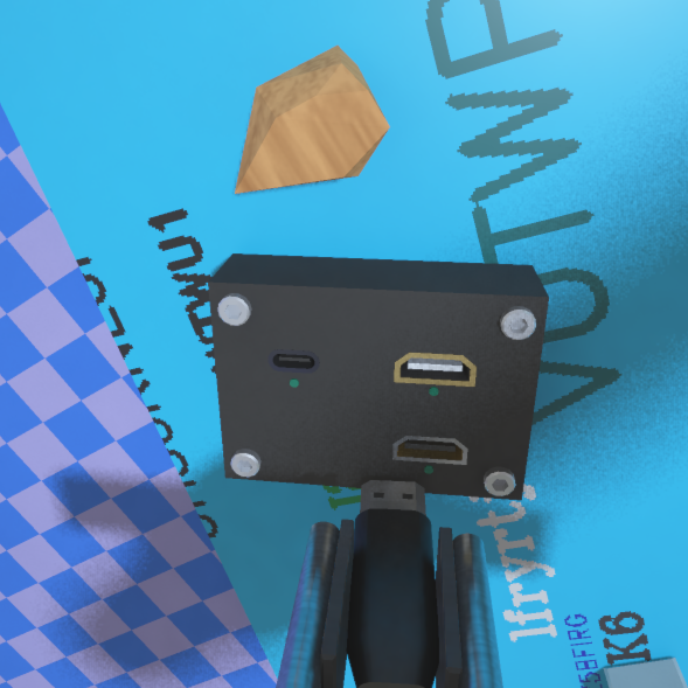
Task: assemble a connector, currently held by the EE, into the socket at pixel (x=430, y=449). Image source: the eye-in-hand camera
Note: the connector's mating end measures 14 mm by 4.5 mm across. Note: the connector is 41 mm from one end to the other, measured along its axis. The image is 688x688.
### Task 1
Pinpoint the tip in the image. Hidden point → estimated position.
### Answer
[392, 487]
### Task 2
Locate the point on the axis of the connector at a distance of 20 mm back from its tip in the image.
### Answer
[393, 570]
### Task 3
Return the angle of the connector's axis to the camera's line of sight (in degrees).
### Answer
49
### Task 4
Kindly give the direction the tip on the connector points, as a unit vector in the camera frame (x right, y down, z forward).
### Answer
[0.06, -0.47, 0.88]
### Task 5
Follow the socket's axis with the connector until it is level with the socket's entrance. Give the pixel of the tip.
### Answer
[393, 481]
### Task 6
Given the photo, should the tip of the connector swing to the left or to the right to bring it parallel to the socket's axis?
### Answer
Right
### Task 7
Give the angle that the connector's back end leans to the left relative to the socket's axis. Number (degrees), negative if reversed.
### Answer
-2
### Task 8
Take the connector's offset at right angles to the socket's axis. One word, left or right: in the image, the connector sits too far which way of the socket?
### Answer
left
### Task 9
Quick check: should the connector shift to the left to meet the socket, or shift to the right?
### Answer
It should shift to the right.
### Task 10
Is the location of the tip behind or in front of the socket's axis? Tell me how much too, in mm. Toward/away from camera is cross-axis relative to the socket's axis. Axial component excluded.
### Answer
9.1 mm behind
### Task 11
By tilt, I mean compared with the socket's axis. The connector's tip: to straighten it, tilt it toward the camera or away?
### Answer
Away, by 8°.
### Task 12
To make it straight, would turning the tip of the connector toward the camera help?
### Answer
No
